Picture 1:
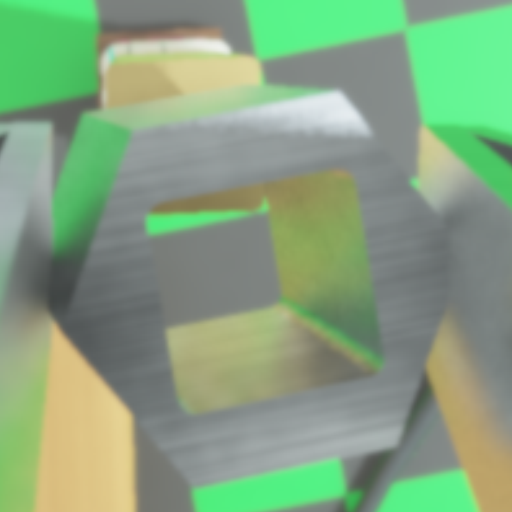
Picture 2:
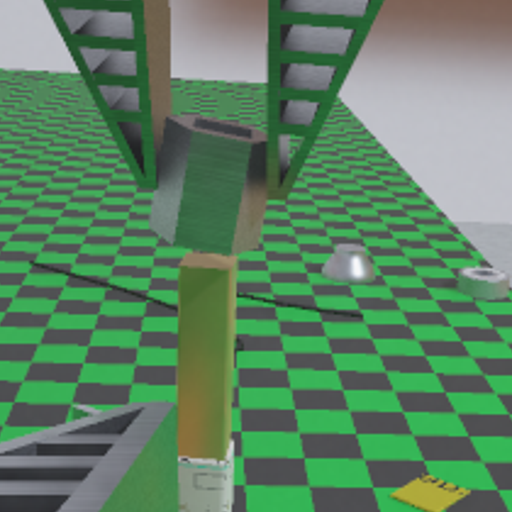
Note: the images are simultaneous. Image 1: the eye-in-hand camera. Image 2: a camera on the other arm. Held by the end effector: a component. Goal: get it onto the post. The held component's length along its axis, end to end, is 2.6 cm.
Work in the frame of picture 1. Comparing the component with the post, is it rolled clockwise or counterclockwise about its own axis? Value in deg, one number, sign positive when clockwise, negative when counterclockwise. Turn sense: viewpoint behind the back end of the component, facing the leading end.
-7.2
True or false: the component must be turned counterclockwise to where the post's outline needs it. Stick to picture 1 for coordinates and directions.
False
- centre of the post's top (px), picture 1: [185, 137]
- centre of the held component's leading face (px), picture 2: [203, 238]
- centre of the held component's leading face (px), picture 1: [188, 239]
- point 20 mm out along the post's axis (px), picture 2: [211, 177]
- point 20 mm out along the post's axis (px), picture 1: [196, 157]
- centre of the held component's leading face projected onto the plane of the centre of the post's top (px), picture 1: [185, 227]
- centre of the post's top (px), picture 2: [208, 260]
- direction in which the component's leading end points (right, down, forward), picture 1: [-0.14, -0.05, 0.99]
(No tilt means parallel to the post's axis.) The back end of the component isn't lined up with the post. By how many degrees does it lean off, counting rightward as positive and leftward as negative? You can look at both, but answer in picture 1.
+8.4°
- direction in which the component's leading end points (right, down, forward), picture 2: [-0.21, 0.90, 0.39]
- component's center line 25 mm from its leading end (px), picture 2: [222, 131]
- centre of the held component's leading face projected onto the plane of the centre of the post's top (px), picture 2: [202, 268]
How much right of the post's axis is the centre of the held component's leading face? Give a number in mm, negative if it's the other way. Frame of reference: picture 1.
0.0
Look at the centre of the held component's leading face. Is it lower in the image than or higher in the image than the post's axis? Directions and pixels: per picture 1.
lower
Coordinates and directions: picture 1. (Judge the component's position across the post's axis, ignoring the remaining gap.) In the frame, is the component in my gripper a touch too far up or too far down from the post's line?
down
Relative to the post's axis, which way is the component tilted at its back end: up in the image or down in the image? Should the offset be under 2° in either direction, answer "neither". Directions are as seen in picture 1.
neither
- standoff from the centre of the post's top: 7.2 mm
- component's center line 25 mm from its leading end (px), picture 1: [264, 289]
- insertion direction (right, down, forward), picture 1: [0.01, -0.06, 1.00]
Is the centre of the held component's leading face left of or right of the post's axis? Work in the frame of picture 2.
left
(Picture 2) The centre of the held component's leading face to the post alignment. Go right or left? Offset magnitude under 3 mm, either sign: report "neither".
neither
